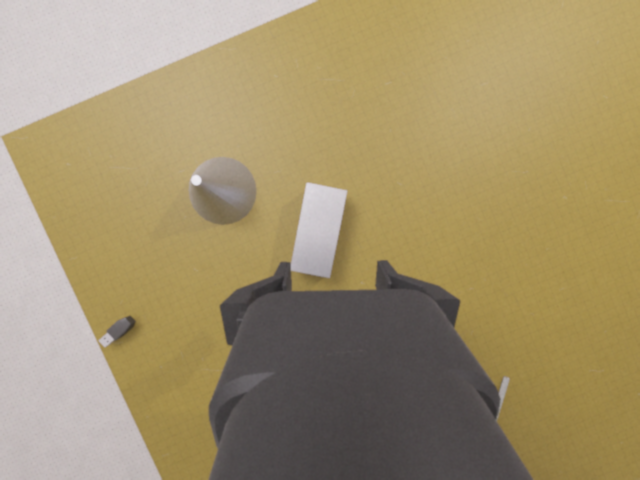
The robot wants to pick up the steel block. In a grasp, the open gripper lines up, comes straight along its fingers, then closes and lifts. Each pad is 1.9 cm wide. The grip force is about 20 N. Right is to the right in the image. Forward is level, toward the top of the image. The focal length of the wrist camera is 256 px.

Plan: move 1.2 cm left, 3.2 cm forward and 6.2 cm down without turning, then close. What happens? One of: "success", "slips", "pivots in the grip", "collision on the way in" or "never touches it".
success

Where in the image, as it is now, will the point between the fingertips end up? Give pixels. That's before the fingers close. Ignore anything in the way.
(316, 225)

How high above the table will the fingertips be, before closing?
0.9 cm
